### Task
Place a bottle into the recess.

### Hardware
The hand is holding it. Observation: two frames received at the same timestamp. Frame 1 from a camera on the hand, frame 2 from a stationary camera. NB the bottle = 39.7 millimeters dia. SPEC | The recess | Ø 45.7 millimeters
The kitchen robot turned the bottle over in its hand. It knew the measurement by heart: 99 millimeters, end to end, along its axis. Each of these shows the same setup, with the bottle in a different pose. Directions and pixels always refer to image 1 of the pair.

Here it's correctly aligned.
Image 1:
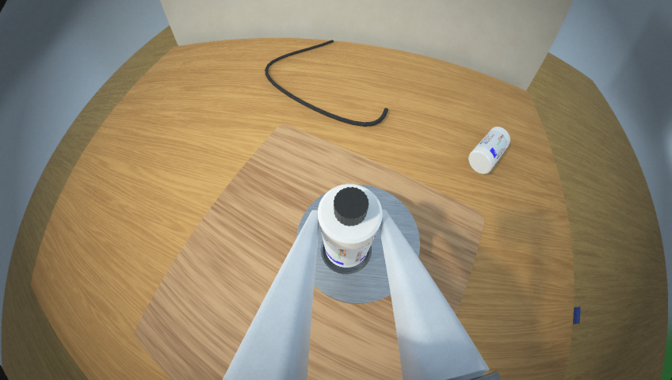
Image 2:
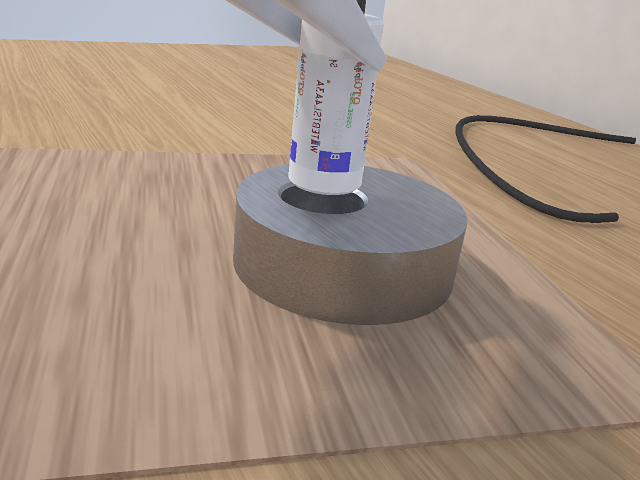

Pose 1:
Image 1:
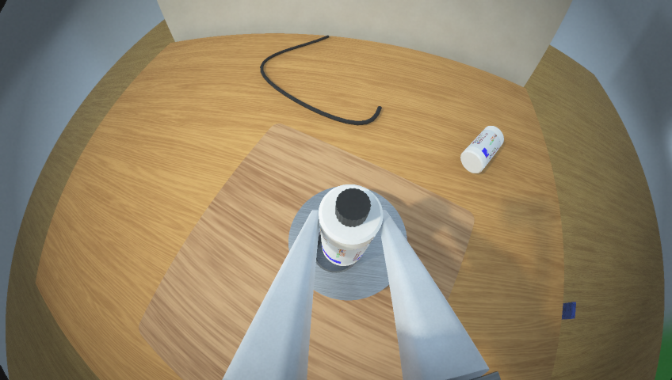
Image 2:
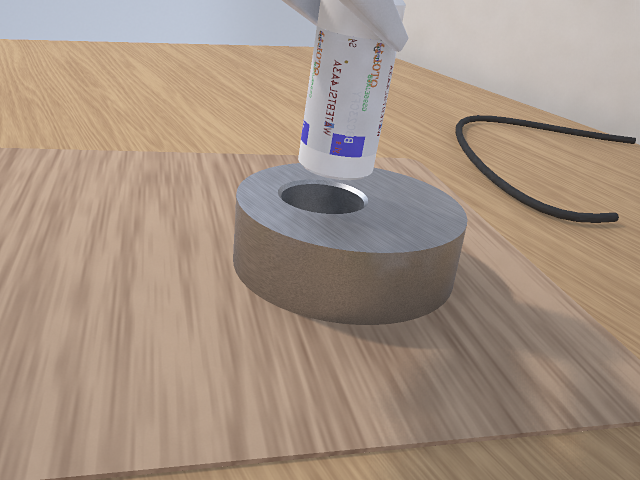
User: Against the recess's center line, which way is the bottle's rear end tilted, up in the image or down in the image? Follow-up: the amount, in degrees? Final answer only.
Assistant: up, 1 degree
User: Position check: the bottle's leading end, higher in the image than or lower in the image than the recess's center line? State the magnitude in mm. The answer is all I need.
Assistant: lower, 1 mm
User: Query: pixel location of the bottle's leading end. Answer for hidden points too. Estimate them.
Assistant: [343, 245]
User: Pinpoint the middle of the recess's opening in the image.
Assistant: [335, 248]
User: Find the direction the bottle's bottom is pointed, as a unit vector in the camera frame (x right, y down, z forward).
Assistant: [-0.04, 0.46, 0.89]

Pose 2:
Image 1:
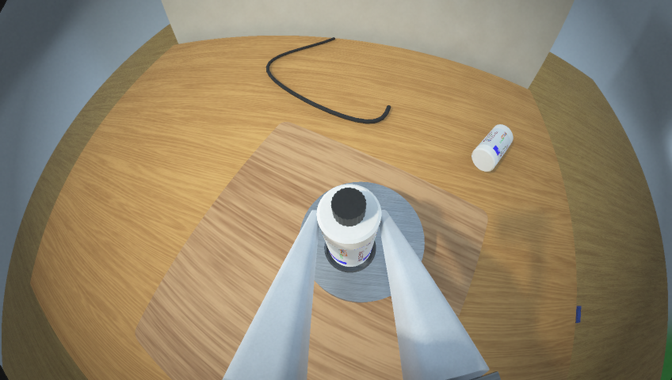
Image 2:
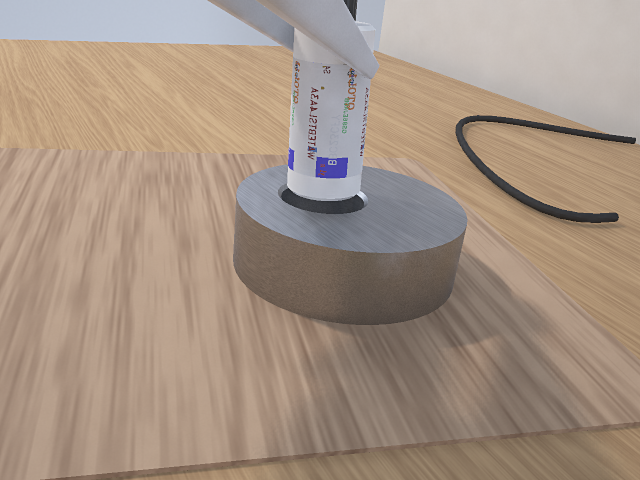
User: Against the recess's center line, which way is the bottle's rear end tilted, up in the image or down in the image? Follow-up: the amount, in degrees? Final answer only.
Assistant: 0 degrees
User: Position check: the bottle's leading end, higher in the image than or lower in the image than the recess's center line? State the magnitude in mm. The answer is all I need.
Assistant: 0 mm
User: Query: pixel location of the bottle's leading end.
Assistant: [350, 246]
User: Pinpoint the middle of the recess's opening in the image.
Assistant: [350, 247]
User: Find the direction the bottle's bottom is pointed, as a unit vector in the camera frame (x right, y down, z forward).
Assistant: [0.05, 0.47, 0.88]

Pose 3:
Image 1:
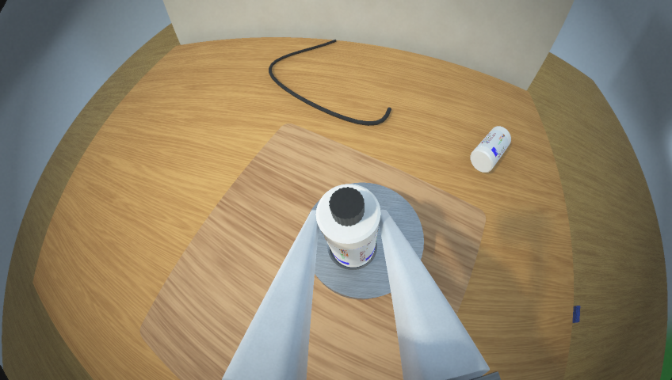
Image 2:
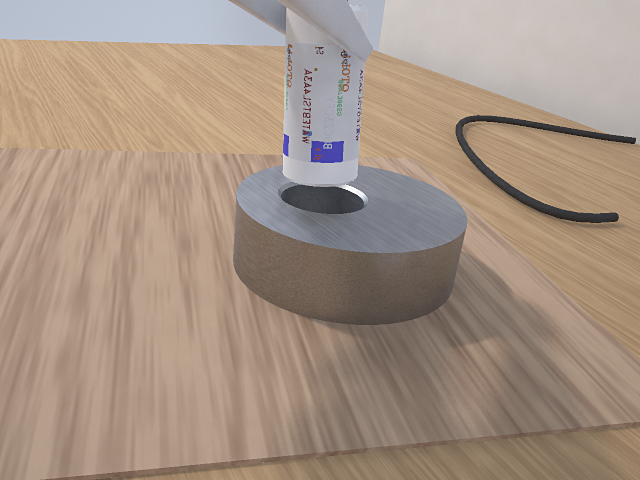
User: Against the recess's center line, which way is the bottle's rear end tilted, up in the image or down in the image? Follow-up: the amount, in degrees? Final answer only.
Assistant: 0 degrees
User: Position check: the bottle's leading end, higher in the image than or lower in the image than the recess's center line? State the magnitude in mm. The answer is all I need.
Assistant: lower, 4 mm
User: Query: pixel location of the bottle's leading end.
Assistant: [353, 247]
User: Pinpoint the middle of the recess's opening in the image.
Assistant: [352, 245]
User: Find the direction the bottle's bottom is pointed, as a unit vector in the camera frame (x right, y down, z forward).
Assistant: [0.09, 0.48, 0.87]

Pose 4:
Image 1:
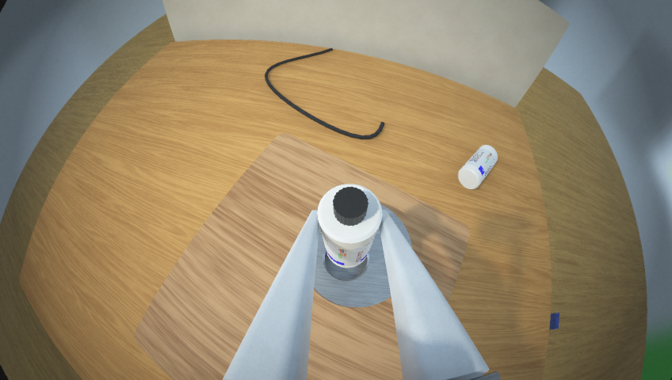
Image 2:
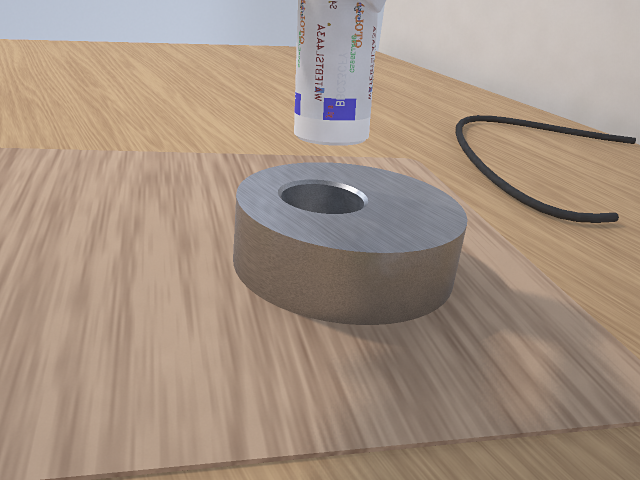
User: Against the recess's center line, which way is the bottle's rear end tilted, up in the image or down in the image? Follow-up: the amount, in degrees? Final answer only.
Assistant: 0 degrees
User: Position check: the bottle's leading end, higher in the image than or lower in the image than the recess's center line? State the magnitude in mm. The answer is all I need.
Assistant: higher, 4 mm
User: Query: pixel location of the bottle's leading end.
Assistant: [347, 247]
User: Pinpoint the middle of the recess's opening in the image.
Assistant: [346, 258]
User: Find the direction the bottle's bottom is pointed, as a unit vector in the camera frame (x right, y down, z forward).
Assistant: [0.01, 0.49, 0.87]
